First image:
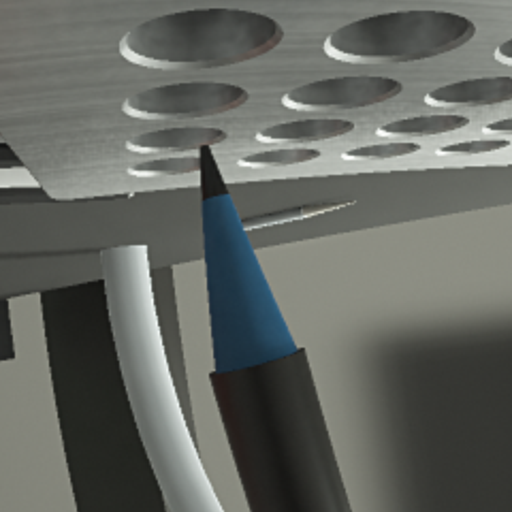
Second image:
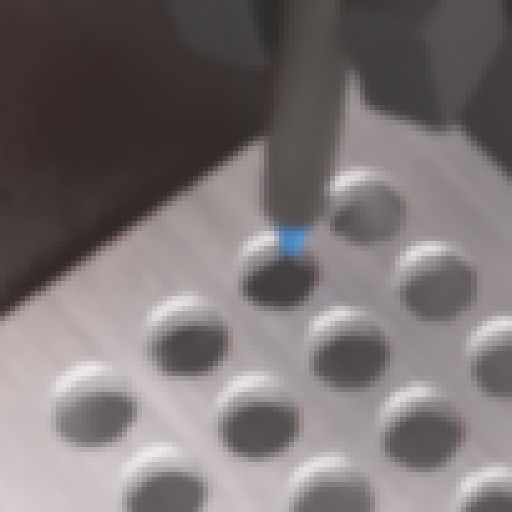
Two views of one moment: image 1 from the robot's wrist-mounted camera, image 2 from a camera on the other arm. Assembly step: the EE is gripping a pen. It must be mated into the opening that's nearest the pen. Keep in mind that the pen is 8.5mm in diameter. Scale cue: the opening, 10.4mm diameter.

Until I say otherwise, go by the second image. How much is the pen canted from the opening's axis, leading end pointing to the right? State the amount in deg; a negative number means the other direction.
-6

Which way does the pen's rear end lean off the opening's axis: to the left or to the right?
Right

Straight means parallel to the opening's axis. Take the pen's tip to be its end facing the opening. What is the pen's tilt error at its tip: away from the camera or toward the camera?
The tip is off by 5° away from the camera.

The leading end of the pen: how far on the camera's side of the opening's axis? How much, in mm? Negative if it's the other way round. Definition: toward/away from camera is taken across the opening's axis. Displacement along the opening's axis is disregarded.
0.6

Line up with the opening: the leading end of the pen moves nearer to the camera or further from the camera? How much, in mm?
Further, 0.6 mm
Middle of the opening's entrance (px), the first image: (185, 102)
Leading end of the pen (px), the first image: (204, 146)
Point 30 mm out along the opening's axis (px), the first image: (226, 445)
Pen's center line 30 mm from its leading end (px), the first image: (293, 485)
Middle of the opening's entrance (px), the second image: (278, 272)
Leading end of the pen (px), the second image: (288, 260)
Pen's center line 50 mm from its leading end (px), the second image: (309, 80)
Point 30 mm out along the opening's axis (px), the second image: (261, 159)
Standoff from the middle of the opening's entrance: 4.3 mm
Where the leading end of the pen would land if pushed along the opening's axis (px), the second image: (290, 274)
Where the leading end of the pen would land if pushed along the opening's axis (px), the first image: (200, 98)
